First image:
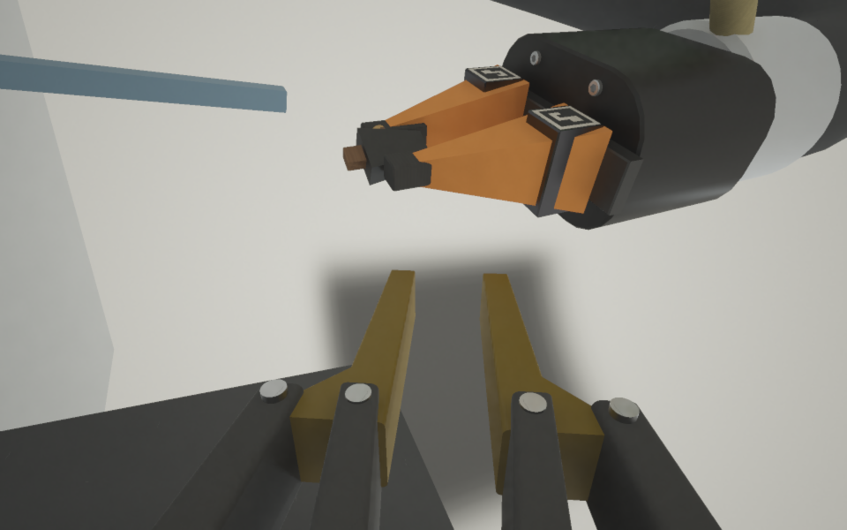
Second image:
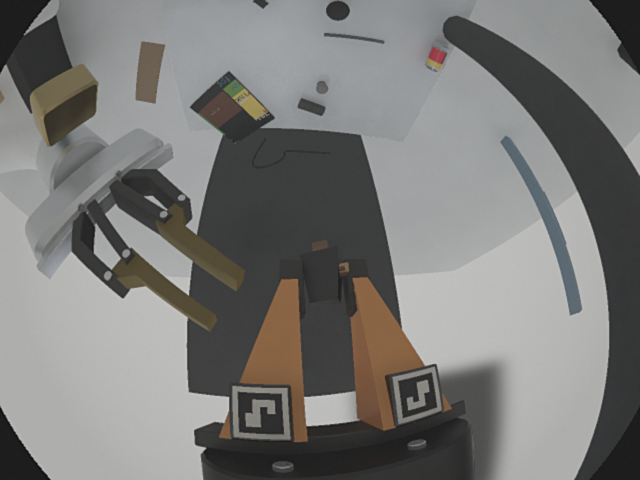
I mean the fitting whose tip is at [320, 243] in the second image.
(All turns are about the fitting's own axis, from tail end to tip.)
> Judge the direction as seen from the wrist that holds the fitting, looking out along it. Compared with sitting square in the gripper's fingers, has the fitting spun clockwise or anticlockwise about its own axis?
anticlockwise
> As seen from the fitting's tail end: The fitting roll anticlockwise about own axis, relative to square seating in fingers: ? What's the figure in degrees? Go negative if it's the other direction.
22.8
